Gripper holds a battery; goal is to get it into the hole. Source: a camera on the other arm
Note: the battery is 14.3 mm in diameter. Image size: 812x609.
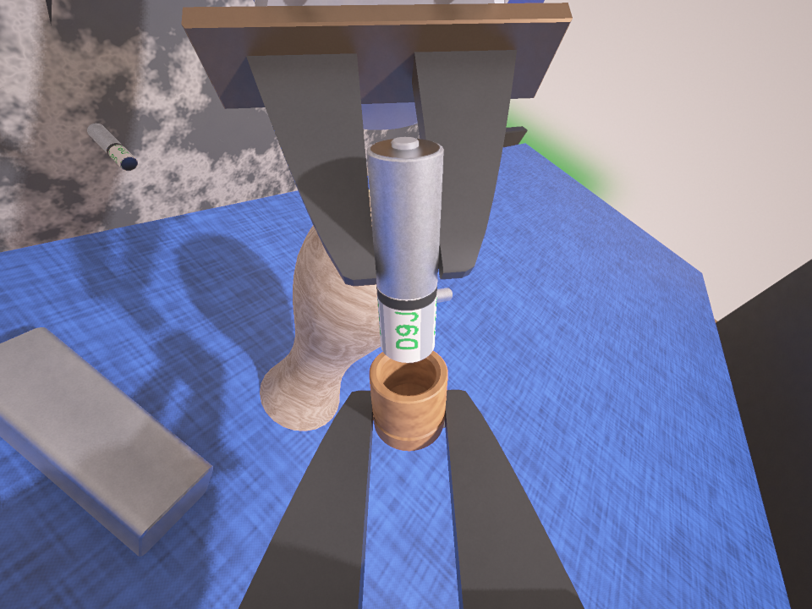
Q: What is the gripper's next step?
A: It's lined up and straight, so slide it straight in.
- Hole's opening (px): [408, 370]
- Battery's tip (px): [407, 344]
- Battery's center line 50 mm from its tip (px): [405, 147]
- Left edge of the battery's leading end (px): [380, 344]
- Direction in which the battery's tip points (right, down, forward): [0.01, 0.79, 0.61]
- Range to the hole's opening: 10.9 cm
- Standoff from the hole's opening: 10.4 mm
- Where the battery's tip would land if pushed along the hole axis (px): [407, 370]
